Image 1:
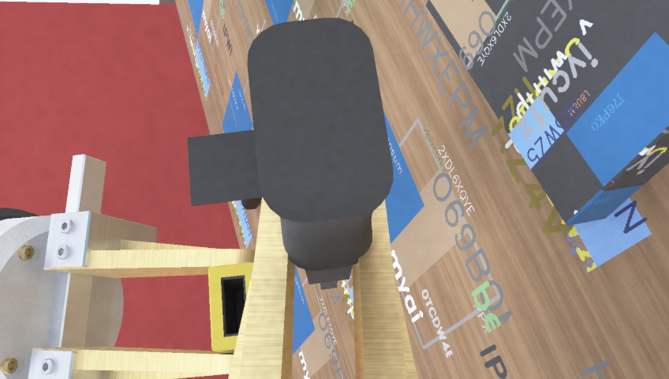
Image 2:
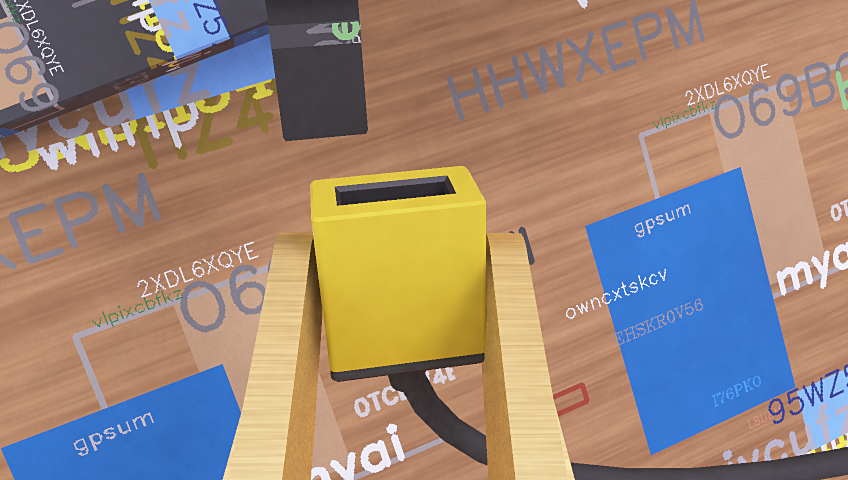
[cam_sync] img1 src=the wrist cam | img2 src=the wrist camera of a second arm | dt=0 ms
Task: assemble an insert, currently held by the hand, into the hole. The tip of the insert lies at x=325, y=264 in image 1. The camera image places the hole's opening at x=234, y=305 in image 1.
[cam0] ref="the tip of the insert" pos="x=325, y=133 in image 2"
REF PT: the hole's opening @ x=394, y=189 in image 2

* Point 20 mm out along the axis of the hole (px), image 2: x=384, y=37
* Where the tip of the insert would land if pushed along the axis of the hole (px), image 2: x=325, y=134
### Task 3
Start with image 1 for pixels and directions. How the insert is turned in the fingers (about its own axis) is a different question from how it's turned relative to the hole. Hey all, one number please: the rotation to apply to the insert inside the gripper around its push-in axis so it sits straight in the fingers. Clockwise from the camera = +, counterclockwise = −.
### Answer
7°
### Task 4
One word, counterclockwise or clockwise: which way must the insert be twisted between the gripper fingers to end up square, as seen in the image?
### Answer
clockwise
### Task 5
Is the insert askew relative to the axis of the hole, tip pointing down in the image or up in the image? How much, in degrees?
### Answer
0°
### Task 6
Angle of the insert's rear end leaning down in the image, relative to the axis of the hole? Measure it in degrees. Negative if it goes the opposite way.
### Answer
0
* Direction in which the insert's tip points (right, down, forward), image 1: [-0.01, 0.30, 0.96]
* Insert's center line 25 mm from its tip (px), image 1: x=324, y=246
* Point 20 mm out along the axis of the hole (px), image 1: x=221, y=296
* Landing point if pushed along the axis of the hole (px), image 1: x=325, y=264
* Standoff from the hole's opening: 0.2 mm
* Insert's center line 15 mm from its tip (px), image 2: x=315, y=39
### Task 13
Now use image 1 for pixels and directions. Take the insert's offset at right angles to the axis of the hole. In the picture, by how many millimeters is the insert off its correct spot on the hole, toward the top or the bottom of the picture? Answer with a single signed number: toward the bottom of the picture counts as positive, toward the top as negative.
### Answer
-10.9 mm
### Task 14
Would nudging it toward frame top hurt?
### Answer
Yes
